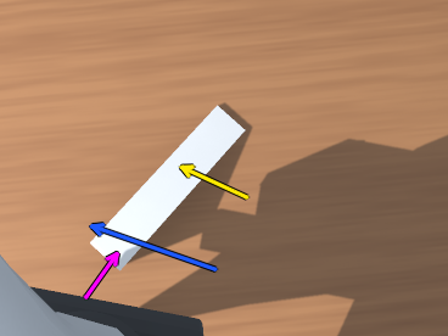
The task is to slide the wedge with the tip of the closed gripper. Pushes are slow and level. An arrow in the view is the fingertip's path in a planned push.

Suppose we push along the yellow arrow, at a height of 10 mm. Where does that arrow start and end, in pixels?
From [246, 197] to [181, 167]

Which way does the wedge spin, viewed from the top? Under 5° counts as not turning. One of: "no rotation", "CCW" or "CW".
CCW
